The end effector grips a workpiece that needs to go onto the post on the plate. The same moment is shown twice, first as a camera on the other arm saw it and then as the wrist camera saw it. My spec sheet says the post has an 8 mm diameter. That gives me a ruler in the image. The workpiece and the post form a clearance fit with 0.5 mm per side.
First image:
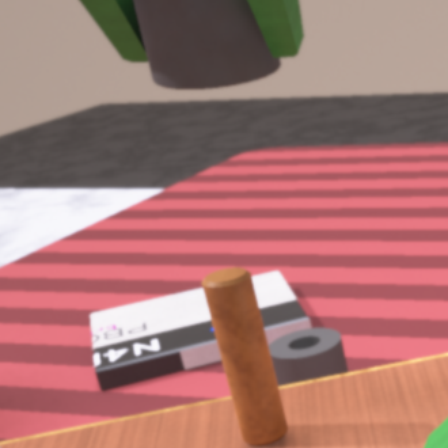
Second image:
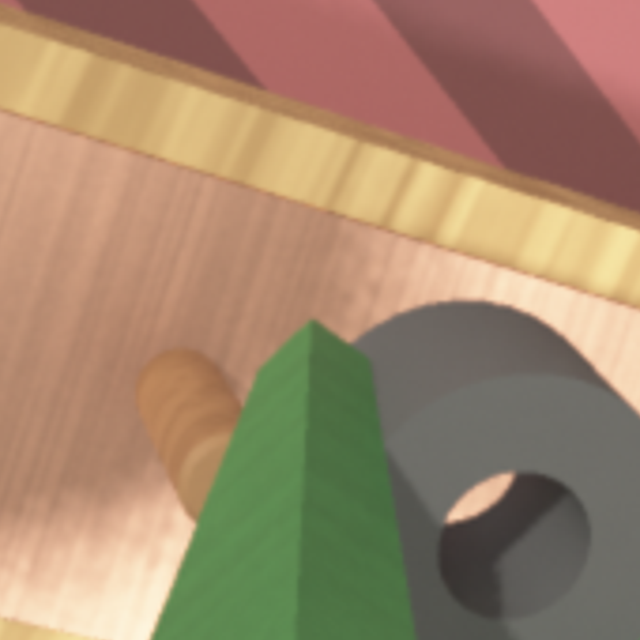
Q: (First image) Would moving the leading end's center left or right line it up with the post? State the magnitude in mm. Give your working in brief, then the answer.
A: Leading end at (218, 72), post at (225, 274)
Gap along the axis ≈ 30.6 mm
Pushed straight on, it lands at (258, 246)
Its miss has a component of 39.0 px right
Scale that way ≈ 6.04 px/mm
Offset = 39.0 / 6.04 = 6.5 mm
Final answer: 6.5 mm left
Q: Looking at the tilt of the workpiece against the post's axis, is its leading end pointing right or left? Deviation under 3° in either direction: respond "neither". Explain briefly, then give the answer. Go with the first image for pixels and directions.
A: Leading end at (218, 72)
10 mm back along its center line: (205, 11)
If it were straight, that would be at (203, 10)
The difference has a component of 1.3 px right
At about 6.41 px/mm, that's 1.3 / 6.41 = 0.2 mm
Its tail end leans asin(0.2 / 10) = 1° that way, so its leading end points left
Final answer: neither
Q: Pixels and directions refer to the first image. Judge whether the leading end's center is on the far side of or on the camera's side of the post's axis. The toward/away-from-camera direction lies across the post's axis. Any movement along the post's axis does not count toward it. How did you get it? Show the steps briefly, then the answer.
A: The first image: leading end at (218, 72), post at (225, 274)
The second image: leading end at (451, 454), post at (231, 486)
Let g be the gap along the axis, d the offset away from the first image's camera, and s the offset to the right in the first image
s ≈ 6.5 mm
In the first image it looks 32.8 mm out along the axis: 0.95 g + 0.3 d - 0.01 s = 32.8
In the second image it looks 5.0 mm out along the axis: 0.32 g - 0.72 d + 0.62 s = 5.0
Solving: g = 30.7 mm, d = 12.3 mm
Final answer: far side
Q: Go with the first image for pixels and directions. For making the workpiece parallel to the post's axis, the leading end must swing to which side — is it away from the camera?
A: no
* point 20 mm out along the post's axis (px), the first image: (195, 156)
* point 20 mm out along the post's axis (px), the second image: (277, 570)
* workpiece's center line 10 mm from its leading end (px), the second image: (494, 516)
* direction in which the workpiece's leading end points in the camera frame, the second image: [-0.28, -0.24, 0.93]
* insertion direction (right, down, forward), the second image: [-0.29, -0.15, 0.95]
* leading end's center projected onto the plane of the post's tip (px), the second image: (350, 347)
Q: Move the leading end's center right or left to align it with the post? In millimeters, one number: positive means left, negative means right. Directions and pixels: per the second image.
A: 9.4
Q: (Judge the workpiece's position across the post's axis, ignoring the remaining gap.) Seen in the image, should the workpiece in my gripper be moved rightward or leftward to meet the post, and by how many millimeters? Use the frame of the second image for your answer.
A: Leftward, 9.4 mm
